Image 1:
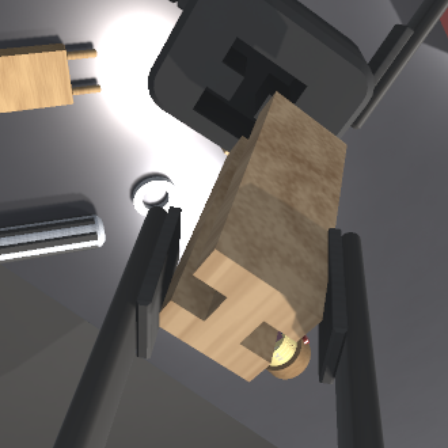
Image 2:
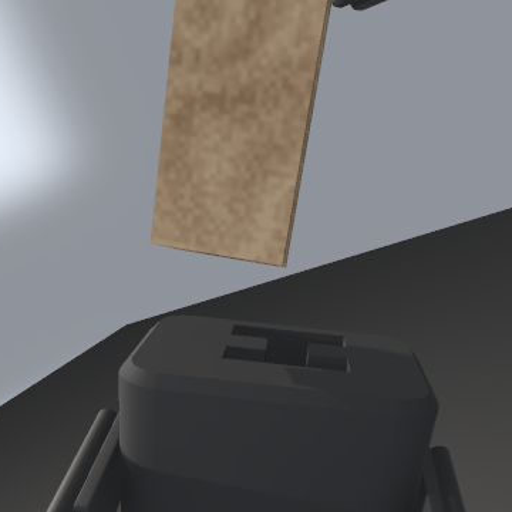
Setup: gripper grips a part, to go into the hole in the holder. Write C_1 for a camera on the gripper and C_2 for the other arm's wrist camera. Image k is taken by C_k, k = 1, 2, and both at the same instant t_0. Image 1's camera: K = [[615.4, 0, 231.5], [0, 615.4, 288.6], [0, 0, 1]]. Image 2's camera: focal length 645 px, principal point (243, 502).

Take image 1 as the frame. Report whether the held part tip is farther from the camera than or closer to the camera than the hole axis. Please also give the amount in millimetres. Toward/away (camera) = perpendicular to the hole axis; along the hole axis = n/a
farther, 9 mm
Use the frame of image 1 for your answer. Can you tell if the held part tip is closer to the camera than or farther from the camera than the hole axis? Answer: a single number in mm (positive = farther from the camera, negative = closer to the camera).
9
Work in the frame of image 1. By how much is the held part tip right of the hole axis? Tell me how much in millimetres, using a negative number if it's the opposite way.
9
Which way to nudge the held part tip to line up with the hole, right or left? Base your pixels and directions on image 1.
left
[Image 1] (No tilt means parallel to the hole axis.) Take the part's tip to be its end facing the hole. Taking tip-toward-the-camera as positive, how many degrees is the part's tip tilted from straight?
7 degrees
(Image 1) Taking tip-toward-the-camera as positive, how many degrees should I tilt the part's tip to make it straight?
-7 degrees
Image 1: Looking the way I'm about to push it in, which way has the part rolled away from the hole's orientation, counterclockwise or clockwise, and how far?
Clockwise, 2°.
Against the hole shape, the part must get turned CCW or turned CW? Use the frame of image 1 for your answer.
CCW
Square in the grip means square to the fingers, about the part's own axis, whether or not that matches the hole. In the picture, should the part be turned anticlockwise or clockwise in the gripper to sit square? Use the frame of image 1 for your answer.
anticlockwise
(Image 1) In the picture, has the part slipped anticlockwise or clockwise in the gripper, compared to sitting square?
clockwise
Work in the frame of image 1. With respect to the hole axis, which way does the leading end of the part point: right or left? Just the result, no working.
right
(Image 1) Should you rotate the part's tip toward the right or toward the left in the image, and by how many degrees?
Toward the left, 9°
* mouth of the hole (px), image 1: (249, 97)
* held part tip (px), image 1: (285, 150)
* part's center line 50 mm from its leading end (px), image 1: (246, 278)
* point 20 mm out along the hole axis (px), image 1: (246, 122)
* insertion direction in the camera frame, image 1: [0.05, -0.54, 0.84]
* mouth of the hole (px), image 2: (287, 346)
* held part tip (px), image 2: (223, 256)
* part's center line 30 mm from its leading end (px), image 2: (253, 48)
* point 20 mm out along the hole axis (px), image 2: (302, 223)
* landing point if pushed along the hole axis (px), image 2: (218, 335)
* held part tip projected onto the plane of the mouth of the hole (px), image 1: (284, 131)
